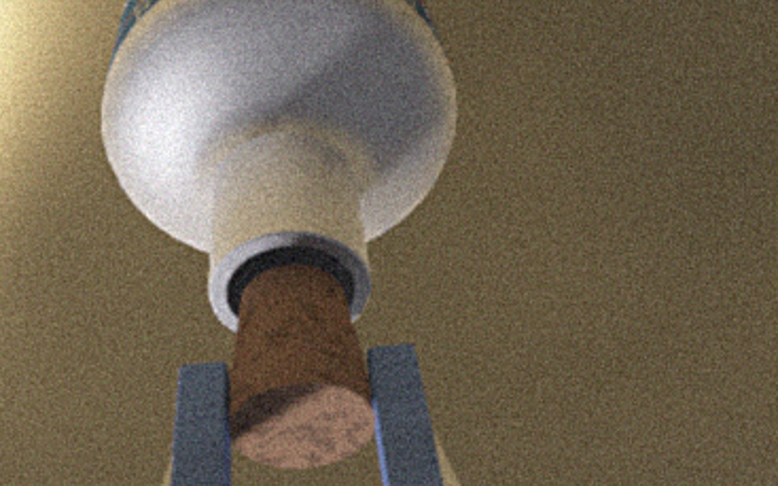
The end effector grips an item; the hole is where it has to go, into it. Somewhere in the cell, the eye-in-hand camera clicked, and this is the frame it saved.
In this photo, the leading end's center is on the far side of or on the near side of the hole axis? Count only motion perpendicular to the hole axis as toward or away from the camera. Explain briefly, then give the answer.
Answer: Leading end at (293, 301), hole at (290, 293)
Gap along the axis ≈ 0.1 mm
Pushed straight in, it lands at (293, 301)
Its miss has a component of 7.8 px to the far side
Scale that way ≈ 4.25 px/mm
Offset = 7.8 / 4.25 = 1.8 mm
Answer: Far side
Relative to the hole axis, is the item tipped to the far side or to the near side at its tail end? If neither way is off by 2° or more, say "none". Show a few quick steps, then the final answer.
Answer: If it were straight, the item would be seen about 47° from end-on
It's seen about 47° from end-on
Its tail end leans 47 - 47 = 0°
Answer: none
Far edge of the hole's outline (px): (293, 336)
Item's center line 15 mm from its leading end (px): (298, 373)
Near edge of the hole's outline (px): (287, 245)
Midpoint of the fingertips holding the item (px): (298, 370)
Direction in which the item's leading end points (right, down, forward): [-0.09, -0.76, 0.65]
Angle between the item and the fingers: 9°
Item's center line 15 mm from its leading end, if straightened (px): (298, 373)
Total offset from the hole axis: 1.9 mm
